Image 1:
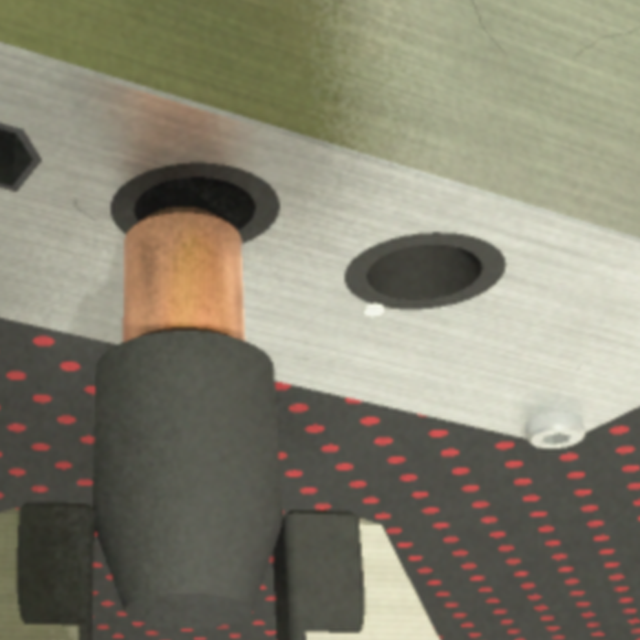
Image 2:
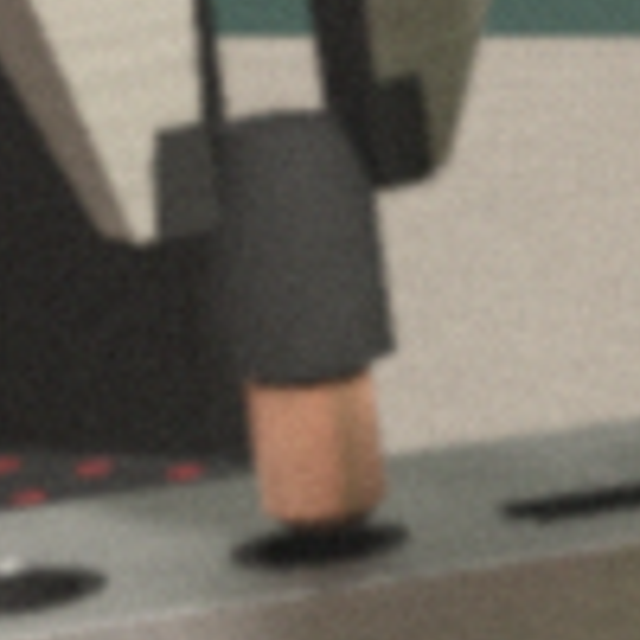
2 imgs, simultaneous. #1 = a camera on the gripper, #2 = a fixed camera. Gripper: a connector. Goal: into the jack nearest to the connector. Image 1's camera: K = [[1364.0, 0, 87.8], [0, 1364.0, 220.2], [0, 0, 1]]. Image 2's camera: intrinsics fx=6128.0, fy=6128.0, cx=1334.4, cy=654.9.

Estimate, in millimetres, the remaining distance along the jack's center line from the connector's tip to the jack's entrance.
2 mm
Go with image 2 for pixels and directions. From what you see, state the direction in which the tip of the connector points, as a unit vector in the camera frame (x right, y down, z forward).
[0.08, 0.95, 0.29]
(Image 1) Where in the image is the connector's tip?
(182, 228)
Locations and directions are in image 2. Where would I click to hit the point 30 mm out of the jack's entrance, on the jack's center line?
(271, 196)
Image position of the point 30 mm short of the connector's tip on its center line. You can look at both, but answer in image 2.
(280, 169)
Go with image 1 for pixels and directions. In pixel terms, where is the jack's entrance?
(194, 209)
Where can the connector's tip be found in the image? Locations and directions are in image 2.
(328, 519)
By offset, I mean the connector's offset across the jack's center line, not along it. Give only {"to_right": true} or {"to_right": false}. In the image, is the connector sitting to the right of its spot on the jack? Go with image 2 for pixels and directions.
{"to_right": true}
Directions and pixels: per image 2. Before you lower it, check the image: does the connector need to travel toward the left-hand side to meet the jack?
Yes
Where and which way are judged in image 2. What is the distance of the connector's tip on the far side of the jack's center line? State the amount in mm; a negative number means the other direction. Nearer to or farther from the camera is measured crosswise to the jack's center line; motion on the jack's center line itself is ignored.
1
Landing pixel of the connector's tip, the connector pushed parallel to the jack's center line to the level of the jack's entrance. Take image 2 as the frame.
(331, 542)
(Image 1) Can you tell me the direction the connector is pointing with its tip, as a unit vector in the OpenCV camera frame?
[0.02, -0.85, 0.52]
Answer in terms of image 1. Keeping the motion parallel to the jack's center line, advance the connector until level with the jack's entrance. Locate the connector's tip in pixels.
(181, 209)
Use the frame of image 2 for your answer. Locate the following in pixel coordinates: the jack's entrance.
(319, 545)
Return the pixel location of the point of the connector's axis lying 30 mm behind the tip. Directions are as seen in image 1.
(187, 558)
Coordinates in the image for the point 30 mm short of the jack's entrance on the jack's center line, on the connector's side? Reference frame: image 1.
(201, 533)
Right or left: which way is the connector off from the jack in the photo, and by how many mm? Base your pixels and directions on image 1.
Left, 1 mm
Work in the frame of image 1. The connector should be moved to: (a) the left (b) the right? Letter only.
b
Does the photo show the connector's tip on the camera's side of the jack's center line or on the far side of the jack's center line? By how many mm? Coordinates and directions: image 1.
0 mm
